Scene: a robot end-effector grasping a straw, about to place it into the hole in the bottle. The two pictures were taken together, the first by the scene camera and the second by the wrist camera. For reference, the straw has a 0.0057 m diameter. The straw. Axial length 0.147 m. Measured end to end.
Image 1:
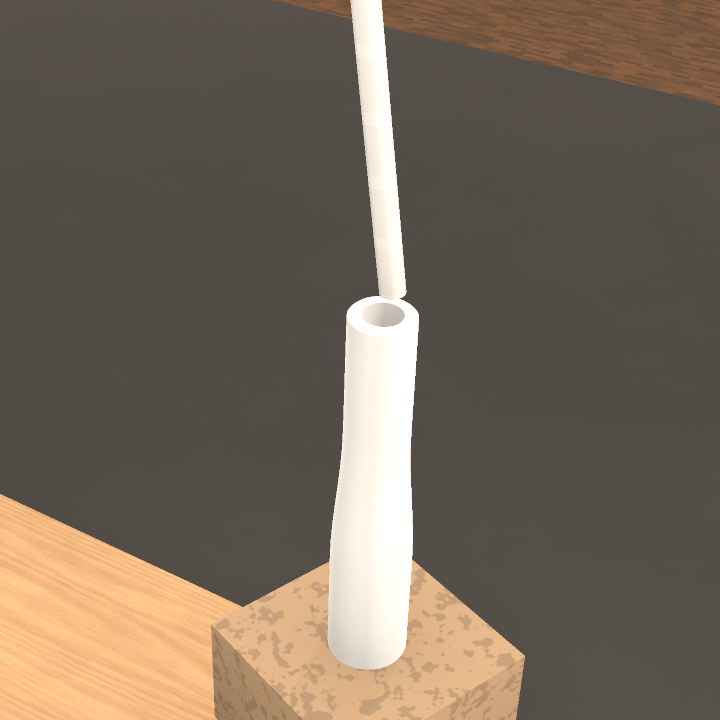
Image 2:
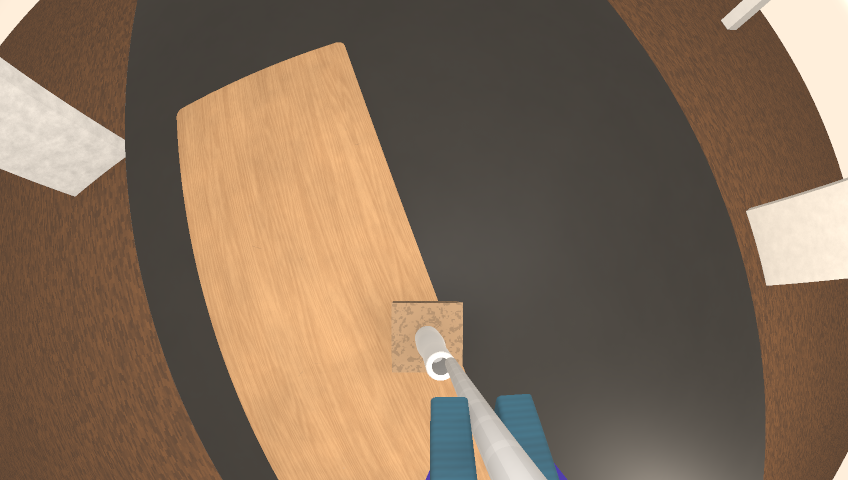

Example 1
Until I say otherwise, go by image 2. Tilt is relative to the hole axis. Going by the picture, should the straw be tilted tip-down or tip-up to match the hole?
tip-up
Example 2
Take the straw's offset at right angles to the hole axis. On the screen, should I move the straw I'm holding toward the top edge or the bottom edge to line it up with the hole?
bottom
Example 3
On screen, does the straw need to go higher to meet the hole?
No
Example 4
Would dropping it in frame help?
Yes
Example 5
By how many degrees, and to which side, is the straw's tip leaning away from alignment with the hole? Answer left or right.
4 degrees, right
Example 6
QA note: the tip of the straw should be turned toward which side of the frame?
Left
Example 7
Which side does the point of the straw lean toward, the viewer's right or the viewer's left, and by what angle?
The viewer's right, 4°
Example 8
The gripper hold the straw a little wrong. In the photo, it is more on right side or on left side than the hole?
Right side
